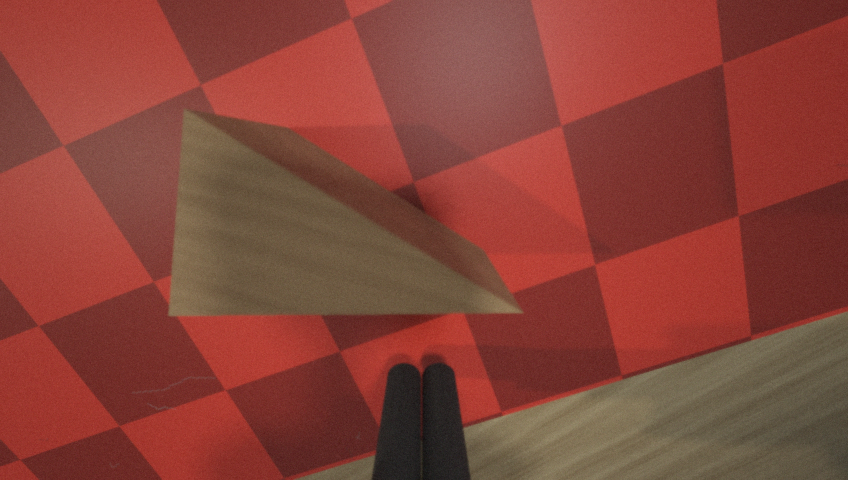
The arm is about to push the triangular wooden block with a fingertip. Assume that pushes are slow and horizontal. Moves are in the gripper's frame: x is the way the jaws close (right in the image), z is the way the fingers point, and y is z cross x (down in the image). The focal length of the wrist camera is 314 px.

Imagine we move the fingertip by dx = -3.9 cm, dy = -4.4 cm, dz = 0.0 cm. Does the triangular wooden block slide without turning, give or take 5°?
No.
